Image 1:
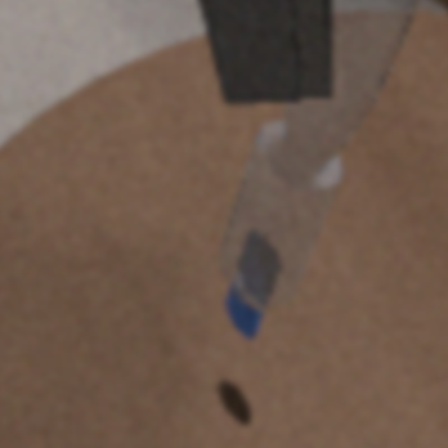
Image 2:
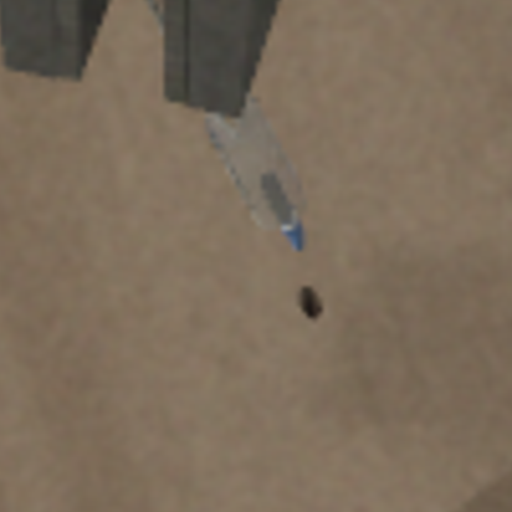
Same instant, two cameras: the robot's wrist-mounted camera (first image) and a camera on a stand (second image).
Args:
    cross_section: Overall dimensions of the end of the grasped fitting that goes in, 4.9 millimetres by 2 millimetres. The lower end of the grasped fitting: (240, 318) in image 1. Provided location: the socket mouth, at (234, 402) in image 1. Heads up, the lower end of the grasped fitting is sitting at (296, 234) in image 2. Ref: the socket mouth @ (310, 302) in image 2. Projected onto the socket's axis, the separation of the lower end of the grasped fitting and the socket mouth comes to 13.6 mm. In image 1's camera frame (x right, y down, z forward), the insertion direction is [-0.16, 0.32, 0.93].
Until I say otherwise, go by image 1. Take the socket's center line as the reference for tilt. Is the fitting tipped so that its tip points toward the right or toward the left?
Its tip points toward the left.

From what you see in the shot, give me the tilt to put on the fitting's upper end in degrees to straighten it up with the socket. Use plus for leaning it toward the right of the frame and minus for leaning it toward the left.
-7°

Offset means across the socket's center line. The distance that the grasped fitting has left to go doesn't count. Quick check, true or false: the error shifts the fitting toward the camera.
False

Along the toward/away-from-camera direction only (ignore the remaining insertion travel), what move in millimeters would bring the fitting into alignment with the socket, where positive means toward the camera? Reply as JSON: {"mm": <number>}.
{"mm": 1}

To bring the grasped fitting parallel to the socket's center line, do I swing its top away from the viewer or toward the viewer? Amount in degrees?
Toward, 8 deg

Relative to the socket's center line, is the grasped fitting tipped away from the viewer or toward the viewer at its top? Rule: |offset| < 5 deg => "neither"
Away
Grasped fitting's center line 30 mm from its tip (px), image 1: (324, 89)
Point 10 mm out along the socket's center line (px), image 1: (243, 349)
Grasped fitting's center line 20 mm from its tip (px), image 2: (241, 133)
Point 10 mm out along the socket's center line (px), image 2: (298, 247)
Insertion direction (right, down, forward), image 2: [0.04, 0.73, 0.68]
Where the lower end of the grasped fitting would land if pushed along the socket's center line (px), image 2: (312, 310)
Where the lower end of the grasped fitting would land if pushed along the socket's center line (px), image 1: (229, 391)

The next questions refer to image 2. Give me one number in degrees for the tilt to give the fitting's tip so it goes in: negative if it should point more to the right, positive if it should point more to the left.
+10°

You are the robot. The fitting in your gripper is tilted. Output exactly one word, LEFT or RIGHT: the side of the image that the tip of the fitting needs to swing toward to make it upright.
LEFT
